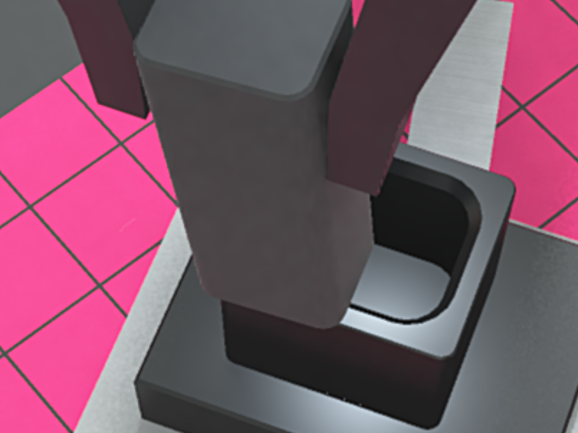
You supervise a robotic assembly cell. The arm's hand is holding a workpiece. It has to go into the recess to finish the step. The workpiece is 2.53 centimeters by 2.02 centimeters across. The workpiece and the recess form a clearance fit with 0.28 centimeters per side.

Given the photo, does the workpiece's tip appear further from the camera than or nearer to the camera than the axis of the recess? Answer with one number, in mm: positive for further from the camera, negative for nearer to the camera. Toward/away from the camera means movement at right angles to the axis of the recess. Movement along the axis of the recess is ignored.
-8
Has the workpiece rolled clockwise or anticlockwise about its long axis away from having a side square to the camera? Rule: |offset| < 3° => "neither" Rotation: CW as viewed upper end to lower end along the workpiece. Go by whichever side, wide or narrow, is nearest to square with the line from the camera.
clockwise
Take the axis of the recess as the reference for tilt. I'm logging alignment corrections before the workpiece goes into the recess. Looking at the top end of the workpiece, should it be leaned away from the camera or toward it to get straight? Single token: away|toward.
toward
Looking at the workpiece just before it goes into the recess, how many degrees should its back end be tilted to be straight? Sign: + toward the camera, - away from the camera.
+2°
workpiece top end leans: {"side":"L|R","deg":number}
{"side":"L","deg":5}
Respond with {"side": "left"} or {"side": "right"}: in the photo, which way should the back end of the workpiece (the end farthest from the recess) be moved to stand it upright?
{"side": "right"}
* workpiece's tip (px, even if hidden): (287, 262)
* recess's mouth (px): (369, 229)
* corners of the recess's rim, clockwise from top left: (309, 139), (480, 195), (431, 324), (255, 264)
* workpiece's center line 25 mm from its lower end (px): (271, 180)
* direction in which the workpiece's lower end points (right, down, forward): [0.08, 0.41, 0.91]
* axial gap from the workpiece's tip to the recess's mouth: 3 mm
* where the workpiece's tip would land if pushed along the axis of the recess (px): (287, 270)
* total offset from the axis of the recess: 16 mm
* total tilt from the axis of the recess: 6°
